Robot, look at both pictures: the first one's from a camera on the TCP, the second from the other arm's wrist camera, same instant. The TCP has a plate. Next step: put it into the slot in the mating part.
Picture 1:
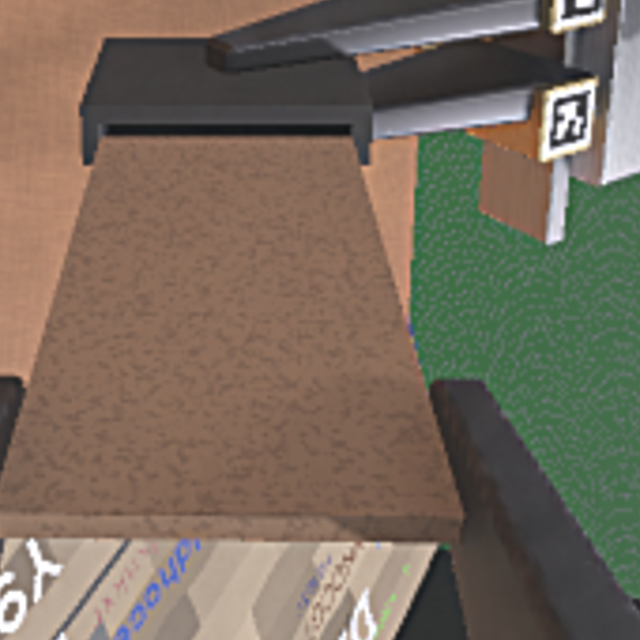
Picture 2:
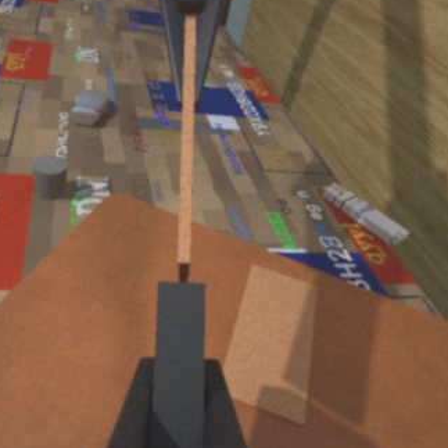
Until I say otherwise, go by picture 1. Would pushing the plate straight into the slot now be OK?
Yes. It's lined up and straight, so push it straight in.
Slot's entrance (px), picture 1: x=225, y=135
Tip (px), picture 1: x=225, y=145
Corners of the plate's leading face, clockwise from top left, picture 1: x=100, y=137, x=352, y=137, x=351, y=154, x=101, y=153
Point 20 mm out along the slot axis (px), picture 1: x=225, y=178
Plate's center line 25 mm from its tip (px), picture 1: x=225, y=203
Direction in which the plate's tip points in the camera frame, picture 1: [0.03, -0.34, 0.94]
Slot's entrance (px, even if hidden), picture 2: x=181, y=298
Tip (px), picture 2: x=183, y=279
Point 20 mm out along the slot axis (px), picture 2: x=183, y=237
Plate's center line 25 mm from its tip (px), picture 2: x=185, y=205
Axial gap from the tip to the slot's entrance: 5.9 mm
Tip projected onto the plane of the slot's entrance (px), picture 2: x=183, y=298
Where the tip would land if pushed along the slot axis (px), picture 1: x=225, y=134
